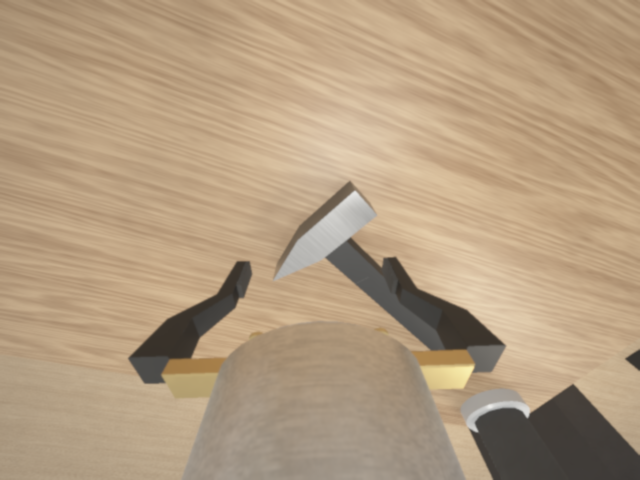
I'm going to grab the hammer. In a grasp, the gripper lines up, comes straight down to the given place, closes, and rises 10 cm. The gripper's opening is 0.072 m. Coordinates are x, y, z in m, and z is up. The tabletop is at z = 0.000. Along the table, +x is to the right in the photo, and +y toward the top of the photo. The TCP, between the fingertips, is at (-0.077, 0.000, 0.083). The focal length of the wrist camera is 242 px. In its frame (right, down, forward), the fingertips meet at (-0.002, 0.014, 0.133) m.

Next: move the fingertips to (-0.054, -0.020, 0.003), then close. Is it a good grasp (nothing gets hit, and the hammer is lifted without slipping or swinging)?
No.
